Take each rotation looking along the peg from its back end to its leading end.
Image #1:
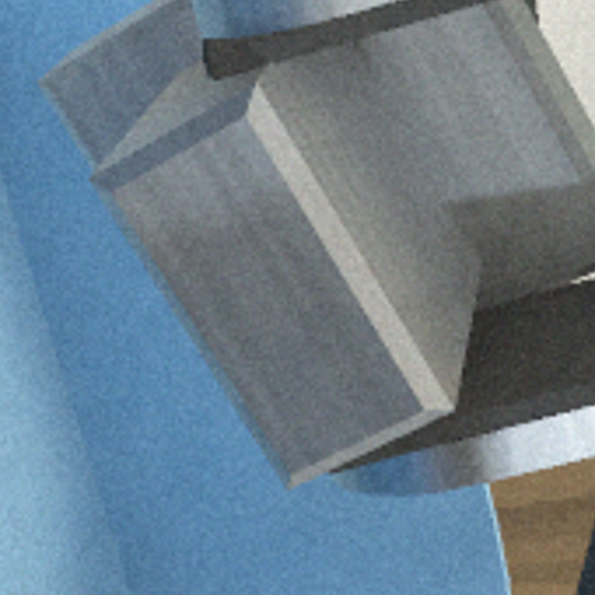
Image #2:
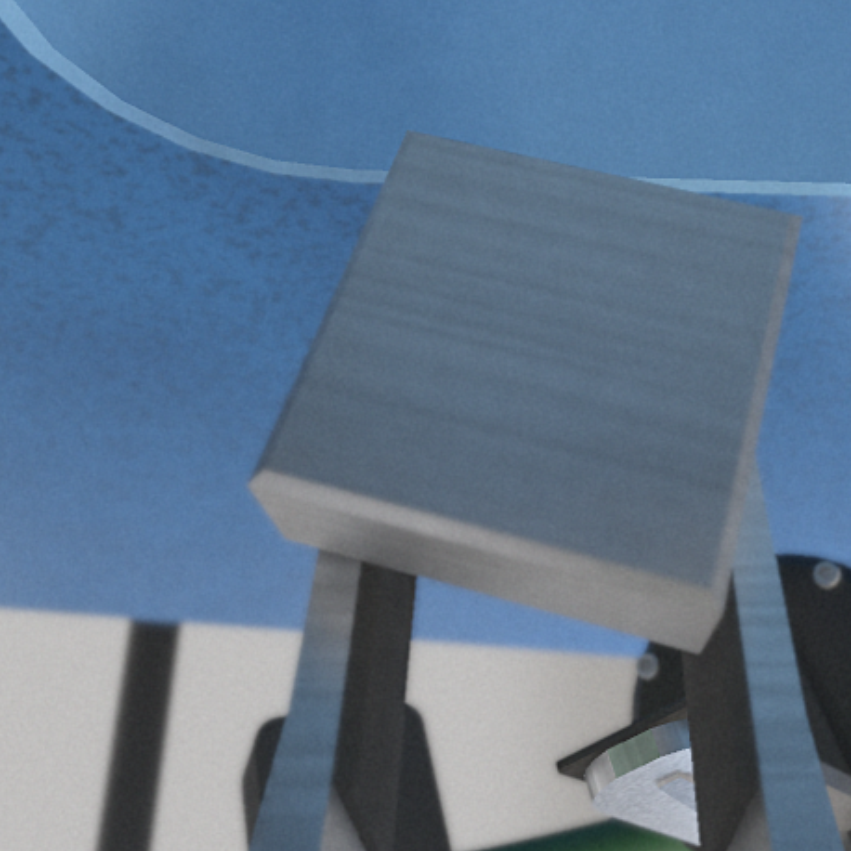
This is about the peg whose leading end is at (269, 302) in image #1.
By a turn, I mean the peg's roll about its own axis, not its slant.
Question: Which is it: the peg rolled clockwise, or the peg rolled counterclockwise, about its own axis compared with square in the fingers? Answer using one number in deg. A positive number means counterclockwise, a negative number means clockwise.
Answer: -16
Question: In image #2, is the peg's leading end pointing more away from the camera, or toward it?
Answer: away
